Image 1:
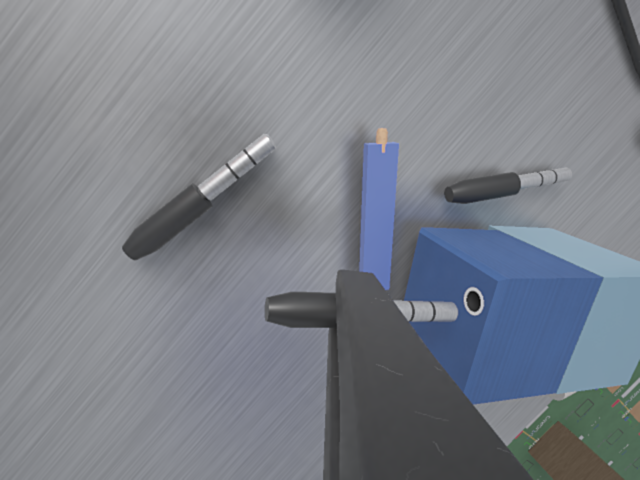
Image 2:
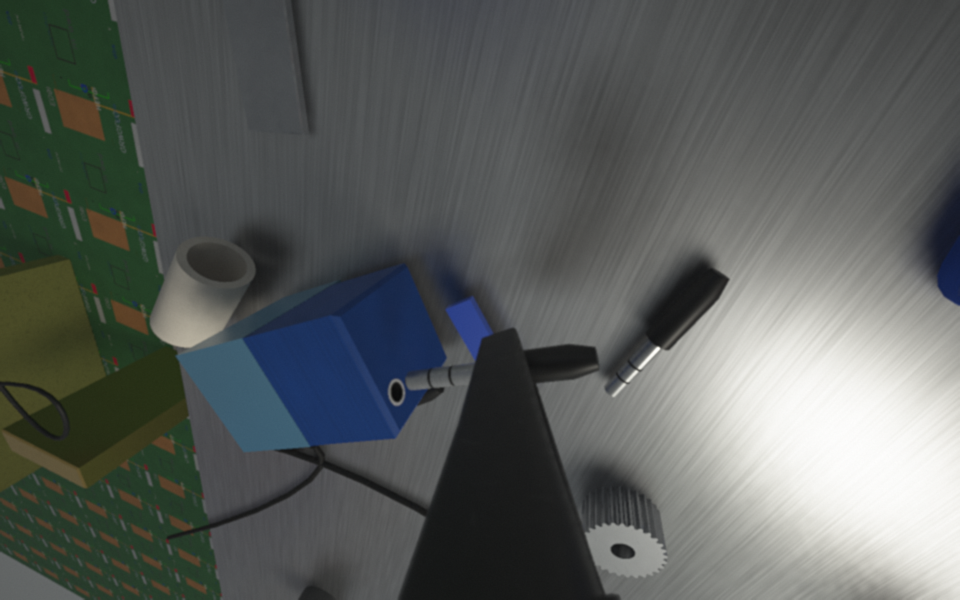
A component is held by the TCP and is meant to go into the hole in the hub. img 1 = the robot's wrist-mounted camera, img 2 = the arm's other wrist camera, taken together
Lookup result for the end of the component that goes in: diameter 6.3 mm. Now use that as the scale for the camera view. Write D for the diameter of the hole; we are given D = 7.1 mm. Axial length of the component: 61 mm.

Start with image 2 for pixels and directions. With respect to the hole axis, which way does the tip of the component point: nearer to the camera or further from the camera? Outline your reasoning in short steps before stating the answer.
If it were straight, the component would be seen about 55° from end-on
It's seen about 57° from end-on
Its rear end leans 57 - 55 = 2° further from the camera, so its tip points nearer to the camera
So: Nearer
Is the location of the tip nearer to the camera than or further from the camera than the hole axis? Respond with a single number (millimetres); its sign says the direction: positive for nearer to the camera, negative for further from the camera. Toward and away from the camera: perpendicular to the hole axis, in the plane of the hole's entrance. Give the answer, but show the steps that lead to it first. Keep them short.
Image 2: tip at (408, 380), hole at (396, 392)
Image 1: tip at (453, 311), hole at (473, 301)
Let g be the gap along the axis, d the offset away from image 2's camera, and s the offset downward in image 2
s ≈ -3.1 mm
In image 2 it looks 4.2 mm out along the axis: 0.8 g + 0.6 d + 0.01 s = 4.2
In image 1 it looks 3.2 mm across the axis (down is positive): -0.88 d - 0.47 s = 3.2
Solving: g = 6.8 mm, d = -2.0 mm
So: 2.0
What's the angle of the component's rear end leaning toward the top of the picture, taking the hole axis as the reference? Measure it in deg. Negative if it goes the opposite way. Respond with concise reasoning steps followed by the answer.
Tip at (408, 380)
50 mm back along its center line: (556, 363)
If it were straight, that would be at (554, 358)
The difference has a component of 5.4 px toward the bottom of the picture
At about 3.57 px/mm, that's 5.4 / 3.57 = 1.5 mm
Its rear end leans asin(1.5 / 50) = 2° that way, so its tip points toward the top of the picture
So: -2
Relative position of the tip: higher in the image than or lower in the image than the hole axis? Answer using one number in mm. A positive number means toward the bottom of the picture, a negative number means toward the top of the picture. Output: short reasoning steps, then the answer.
Tip at (408, 380), hole at (396, 392)
Gap along the axis ≈ 6.7 mm
Pushed straight in, it lands at (392, 383)
Its miss has a component of 9.3 px toward the top of the picture
Scale that way ≈ 2.97 px/mm
Offset = 9.3 / 2.97 = 3.1 mm
So: -3.1
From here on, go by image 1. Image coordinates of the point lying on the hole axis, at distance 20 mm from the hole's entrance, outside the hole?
(420, 303)
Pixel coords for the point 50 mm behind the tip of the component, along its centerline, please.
(306, 309)
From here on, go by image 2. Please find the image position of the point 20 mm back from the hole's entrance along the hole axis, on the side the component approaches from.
(446, 384)
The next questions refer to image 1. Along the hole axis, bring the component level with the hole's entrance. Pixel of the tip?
(470, 311)
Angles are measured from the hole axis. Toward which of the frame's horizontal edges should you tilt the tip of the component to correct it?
Toward the top edge
